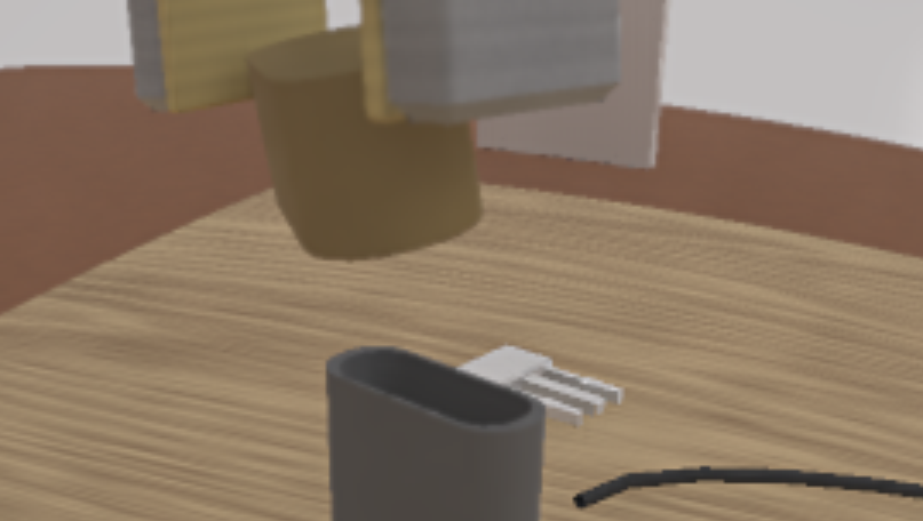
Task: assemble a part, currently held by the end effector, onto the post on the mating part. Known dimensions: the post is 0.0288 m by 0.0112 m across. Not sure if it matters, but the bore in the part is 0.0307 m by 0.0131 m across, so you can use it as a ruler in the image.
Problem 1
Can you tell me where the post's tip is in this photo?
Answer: [431, 385]

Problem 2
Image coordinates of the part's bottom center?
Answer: [372, 207]

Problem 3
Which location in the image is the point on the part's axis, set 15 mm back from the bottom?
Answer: [346, 63]

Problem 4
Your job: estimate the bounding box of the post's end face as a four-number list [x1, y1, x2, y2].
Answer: [326, 345, 545, 431]

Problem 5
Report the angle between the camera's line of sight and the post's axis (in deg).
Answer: 66°

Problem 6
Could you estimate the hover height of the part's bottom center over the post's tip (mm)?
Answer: 21.4 mm

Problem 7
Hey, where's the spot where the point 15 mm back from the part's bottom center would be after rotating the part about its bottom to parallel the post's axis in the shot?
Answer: [375, 60]

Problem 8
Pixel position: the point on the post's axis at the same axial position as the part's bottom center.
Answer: [436, 198]

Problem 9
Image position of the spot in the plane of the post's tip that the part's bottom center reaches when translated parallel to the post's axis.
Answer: [372, 399]

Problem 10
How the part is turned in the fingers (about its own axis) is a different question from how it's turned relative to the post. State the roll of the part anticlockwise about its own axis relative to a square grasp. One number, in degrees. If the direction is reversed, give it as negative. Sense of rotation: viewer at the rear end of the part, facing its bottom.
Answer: -25

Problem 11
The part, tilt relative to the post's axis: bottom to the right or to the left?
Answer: right

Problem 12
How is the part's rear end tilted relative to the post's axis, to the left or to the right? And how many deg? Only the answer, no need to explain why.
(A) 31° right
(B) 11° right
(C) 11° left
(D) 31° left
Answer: C

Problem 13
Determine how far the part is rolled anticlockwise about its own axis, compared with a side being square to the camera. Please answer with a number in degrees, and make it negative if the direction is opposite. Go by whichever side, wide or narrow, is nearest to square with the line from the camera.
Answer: 9

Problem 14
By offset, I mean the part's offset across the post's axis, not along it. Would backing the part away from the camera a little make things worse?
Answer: No

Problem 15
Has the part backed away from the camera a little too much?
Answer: No

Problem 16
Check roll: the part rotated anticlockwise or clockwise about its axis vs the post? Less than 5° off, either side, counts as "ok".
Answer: clockwise
